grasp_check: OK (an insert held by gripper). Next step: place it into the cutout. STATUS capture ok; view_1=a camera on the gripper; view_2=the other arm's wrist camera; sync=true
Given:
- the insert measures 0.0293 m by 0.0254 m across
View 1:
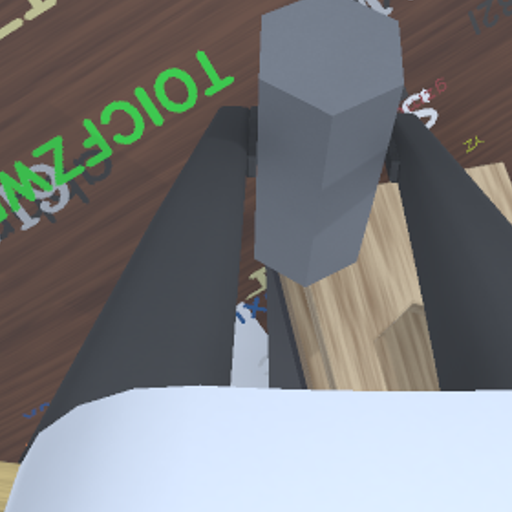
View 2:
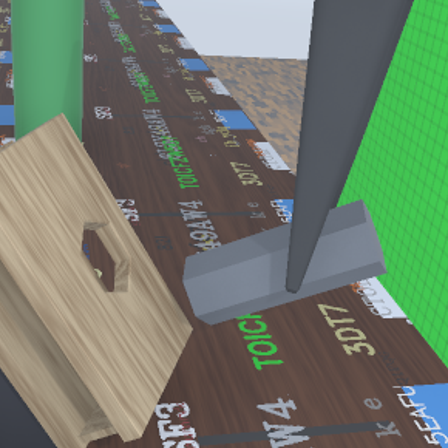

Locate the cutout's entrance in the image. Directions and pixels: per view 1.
(430, 356)

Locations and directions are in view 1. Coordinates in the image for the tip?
(305, 234)

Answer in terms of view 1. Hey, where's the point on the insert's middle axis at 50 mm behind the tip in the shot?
(321, 121)

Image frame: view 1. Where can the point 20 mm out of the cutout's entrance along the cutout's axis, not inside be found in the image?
(455, 334)

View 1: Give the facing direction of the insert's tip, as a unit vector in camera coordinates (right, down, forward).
[0.01, 0.58, 0.82]

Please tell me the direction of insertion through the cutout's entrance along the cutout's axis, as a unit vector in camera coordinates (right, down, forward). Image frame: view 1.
[-0.09, 0.52, 0.85]

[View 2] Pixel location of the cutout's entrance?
(107, 256)

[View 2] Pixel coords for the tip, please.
(198, 291)

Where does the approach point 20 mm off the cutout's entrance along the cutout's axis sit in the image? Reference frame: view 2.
(153, 237)

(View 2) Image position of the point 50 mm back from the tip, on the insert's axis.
(316, 254)

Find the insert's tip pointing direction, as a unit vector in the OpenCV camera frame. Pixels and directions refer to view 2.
[-0.91, 0.30, 0.30]

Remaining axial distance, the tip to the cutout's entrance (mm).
11 mm

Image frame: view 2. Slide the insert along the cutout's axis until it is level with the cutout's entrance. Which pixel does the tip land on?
(176, 299)

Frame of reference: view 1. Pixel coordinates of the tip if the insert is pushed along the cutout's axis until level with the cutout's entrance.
(299, 249)

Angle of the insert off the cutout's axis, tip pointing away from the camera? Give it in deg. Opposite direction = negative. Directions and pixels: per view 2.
-6.0

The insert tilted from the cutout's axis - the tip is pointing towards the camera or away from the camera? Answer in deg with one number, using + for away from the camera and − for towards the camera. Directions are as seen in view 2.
-6.0

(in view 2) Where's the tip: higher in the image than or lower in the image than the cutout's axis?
Lower

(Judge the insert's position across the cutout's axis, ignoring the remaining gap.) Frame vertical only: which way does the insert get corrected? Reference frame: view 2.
Toward the top

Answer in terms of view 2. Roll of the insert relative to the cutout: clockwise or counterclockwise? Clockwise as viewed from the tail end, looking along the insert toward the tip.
Clockwise

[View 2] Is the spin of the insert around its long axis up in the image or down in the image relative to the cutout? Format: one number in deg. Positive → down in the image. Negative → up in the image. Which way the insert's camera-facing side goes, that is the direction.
-15.4

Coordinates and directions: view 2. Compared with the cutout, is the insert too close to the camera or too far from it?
Too far

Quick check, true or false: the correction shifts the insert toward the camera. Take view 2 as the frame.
True

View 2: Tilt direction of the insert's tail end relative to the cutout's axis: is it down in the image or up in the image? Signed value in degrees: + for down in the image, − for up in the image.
3.3

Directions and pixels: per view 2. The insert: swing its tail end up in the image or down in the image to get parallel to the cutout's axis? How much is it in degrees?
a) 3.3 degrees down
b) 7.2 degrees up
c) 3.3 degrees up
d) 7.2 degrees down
c
